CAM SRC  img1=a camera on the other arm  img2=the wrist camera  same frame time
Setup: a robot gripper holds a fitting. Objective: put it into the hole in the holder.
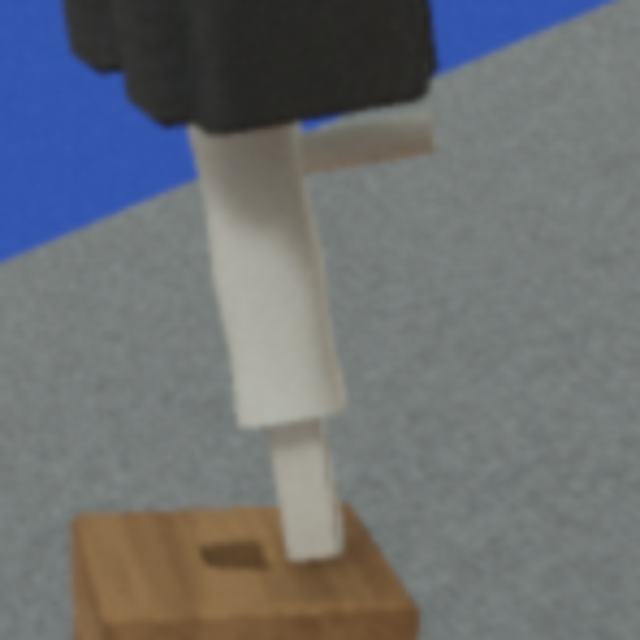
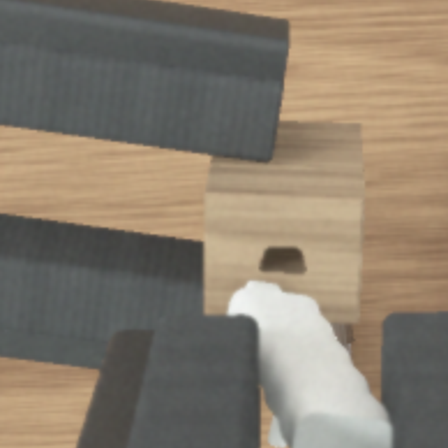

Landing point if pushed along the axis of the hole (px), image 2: (261, 291)
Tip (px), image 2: (261, 293)
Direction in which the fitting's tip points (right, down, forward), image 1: [0.17, 0.98, 0.09]
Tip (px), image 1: (316, 553)
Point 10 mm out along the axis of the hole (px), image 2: (280, 303)
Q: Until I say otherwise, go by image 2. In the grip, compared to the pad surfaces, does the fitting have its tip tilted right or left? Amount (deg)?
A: 11 degrees left
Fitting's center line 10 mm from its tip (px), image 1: (283, 353)
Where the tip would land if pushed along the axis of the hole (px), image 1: (316, 564)
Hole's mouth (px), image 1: (236, 554)
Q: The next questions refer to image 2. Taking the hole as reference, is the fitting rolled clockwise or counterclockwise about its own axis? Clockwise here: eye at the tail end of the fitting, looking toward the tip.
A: Clockwise
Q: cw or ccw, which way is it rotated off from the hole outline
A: cw
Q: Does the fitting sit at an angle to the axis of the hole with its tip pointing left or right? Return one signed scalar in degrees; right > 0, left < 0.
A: -12
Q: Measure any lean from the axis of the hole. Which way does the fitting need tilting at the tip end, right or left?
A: Right
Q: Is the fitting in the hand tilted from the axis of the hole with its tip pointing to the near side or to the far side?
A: Far side
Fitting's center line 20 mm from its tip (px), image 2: (298, 359)
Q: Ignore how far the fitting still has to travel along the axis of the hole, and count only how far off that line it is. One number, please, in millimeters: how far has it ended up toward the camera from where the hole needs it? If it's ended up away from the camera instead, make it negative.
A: -3.8 mm
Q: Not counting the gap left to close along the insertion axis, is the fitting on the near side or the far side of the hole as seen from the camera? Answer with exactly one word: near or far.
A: far
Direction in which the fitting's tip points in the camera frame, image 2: [-0.21, -0.25, 0.95]
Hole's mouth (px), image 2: (283, 261)
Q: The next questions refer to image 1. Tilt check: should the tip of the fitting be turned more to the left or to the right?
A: left
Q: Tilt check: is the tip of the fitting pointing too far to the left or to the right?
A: right
